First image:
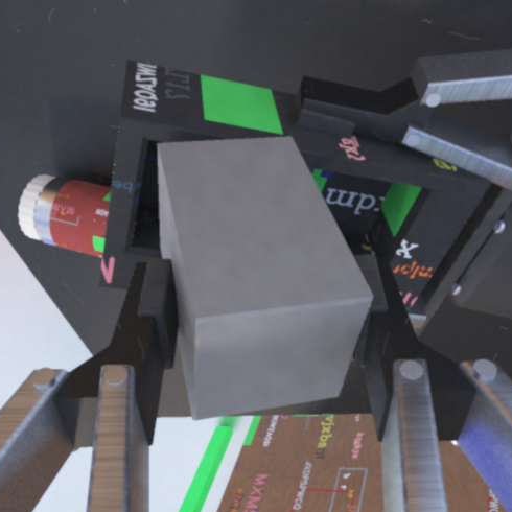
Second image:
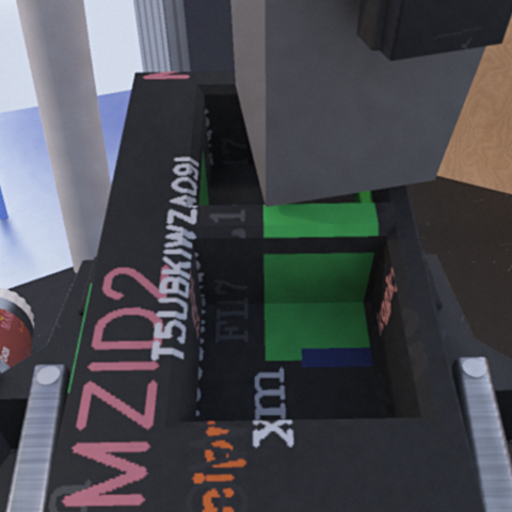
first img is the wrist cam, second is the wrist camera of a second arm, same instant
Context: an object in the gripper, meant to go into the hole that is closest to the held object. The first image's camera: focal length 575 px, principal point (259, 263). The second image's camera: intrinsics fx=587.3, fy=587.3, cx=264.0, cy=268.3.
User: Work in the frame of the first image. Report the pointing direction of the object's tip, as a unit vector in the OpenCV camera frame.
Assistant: [-0.24, -0.69, 0.68]

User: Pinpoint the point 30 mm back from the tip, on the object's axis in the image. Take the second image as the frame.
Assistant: (342, 29)

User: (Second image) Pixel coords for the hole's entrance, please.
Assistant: (284, 137)

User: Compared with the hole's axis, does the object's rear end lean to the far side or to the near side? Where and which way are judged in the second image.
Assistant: Near side

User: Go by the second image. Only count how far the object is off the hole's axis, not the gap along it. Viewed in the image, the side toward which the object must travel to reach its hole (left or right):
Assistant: Left

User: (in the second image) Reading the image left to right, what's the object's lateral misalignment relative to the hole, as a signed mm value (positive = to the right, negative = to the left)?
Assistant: +11.3 mm

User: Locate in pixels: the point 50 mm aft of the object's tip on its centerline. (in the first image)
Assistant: (259, 309)

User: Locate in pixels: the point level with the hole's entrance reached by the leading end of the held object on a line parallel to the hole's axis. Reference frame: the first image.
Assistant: (221, 185)

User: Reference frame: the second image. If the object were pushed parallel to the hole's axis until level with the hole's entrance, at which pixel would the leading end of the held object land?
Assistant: (328, 145)

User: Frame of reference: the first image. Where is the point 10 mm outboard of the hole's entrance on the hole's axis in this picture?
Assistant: (206, 229)

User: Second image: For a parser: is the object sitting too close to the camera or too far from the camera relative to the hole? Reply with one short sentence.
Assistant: It is too close to the camera.

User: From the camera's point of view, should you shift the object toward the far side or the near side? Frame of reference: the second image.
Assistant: The far side

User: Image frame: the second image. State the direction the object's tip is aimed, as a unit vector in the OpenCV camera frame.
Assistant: [0.00, 0.51, 0.86]

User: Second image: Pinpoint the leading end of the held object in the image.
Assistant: (329, 132)

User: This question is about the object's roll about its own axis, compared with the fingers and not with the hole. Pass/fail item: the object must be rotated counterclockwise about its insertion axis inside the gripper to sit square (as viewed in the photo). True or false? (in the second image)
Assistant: True

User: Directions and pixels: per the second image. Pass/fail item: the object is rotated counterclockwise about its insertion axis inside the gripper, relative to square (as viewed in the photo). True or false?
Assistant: False

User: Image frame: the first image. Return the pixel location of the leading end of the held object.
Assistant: (222, 192)

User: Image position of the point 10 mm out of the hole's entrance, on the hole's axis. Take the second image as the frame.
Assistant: (285, 105)

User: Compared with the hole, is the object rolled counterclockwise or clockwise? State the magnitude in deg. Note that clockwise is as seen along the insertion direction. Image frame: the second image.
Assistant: Counterclockwise, 10°

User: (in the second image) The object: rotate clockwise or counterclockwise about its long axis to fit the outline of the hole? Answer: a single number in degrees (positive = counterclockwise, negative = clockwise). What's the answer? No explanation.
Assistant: -10

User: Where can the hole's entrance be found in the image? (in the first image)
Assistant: (205, 210)
